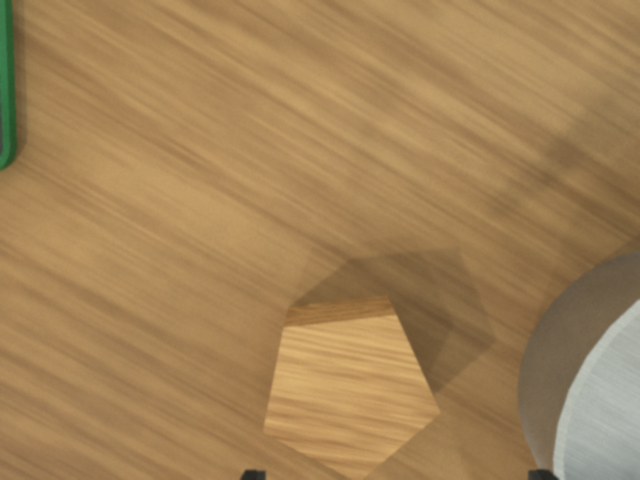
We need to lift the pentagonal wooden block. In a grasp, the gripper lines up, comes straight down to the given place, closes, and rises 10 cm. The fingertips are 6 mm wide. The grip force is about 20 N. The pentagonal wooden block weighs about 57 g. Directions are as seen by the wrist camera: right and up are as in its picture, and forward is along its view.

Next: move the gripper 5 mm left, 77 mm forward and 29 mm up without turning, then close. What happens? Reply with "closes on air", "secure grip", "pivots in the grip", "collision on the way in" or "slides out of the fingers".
secure grip

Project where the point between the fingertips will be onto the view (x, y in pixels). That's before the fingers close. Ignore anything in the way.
(358, 326)

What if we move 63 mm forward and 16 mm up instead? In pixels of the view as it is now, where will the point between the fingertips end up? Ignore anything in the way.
(373, 365)

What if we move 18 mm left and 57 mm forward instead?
(327, 411)
